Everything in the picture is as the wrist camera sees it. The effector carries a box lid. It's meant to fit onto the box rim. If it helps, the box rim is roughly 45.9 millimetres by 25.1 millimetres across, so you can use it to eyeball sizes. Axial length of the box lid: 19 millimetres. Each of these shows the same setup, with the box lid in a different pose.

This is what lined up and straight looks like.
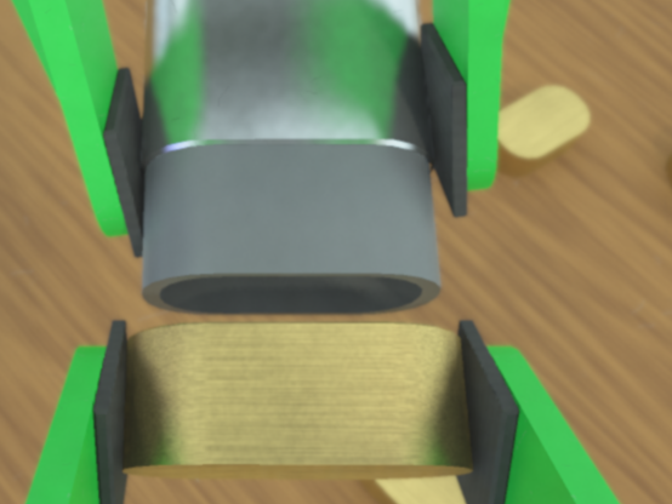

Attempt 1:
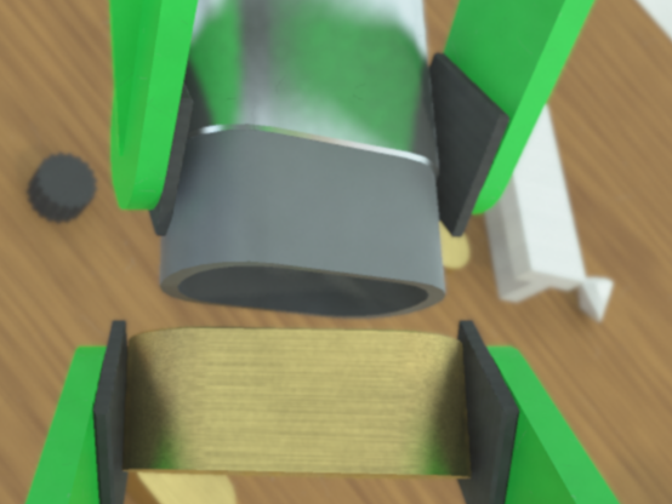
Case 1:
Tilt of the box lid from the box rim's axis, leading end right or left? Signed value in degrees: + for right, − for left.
1.3
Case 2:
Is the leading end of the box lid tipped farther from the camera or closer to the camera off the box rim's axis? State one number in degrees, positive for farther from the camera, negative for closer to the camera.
-2.6
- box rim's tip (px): (304, 293)
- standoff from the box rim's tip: 8 mm

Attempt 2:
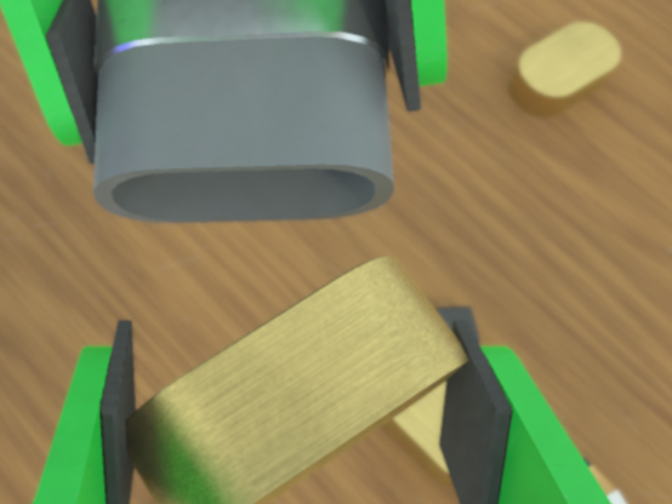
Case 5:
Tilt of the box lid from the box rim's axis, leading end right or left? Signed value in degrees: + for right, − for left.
-32.5
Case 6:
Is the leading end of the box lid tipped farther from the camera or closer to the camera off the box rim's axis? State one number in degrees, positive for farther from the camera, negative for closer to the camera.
2.2
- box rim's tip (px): (242, 196)
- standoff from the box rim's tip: 22 mm

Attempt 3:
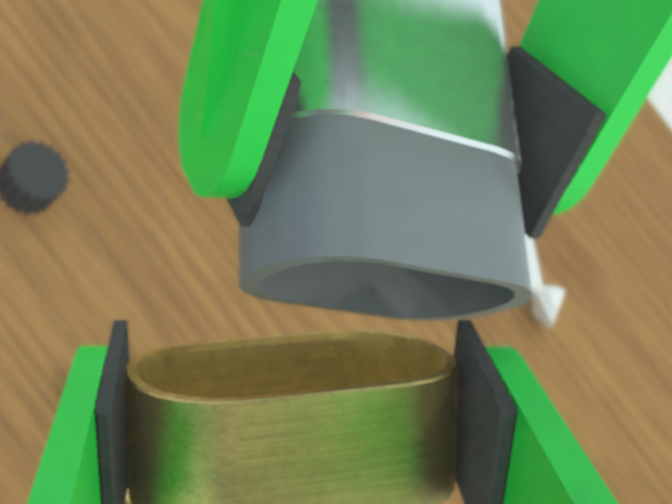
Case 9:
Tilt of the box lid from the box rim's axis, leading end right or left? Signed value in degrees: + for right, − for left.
3.1
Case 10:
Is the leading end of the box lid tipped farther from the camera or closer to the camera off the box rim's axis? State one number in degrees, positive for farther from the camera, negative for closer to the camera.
-28.0
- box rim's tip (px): (388, 292)
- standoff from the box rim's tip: 9 mm

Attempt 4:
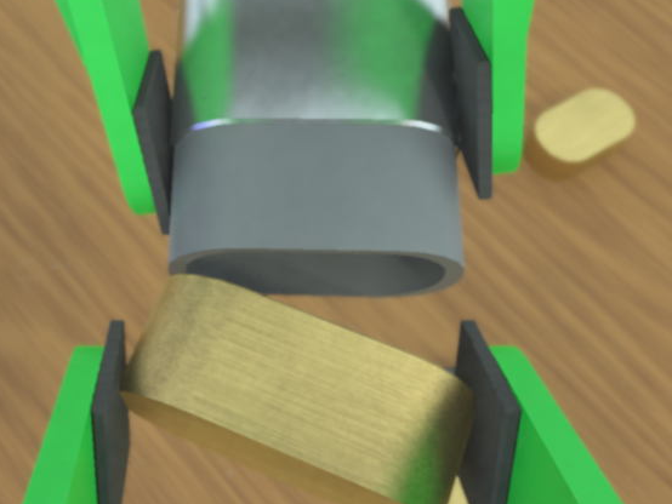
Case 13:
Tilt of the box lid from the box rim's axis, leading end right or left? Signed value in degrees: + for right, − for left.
20.3
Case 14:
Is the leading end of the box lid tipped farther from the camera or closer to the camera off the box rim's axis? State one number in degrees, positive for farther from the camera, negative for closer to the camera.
3.9
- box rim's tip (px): (313, 274)
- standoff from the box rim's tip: 11 mm
